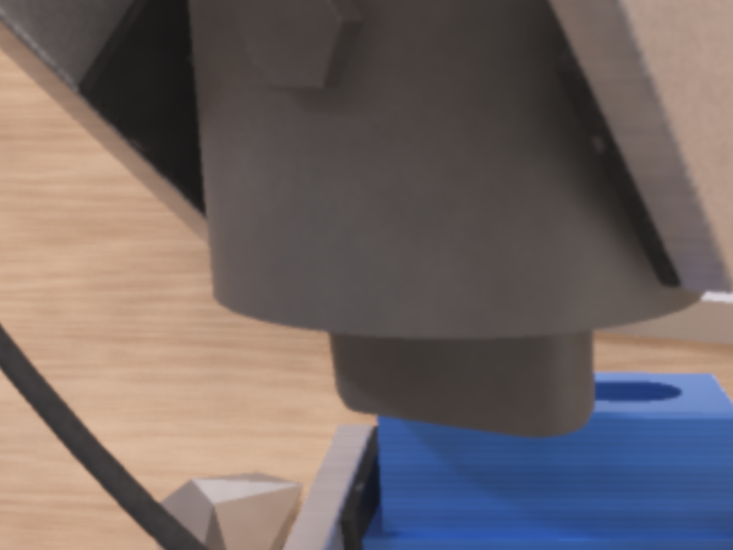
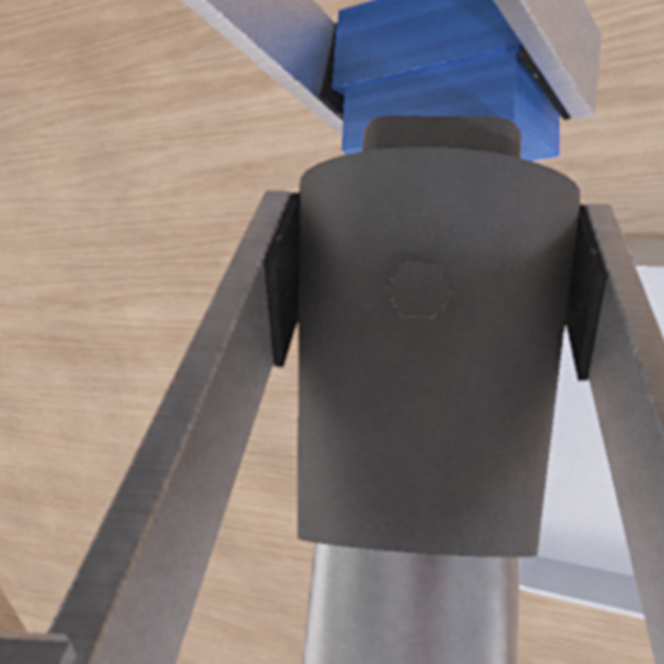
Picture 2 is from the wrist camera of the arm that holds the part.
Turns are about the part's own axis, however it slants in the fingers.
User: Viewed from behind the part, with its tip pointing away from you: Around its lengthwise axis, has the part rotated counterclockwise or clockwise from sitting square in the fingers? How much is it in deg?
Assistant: counterclockwise, 5 degrees
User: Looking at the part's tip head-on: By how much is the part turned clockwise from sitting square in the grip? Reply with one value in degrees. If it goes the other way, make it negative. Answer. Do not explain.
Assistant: +5
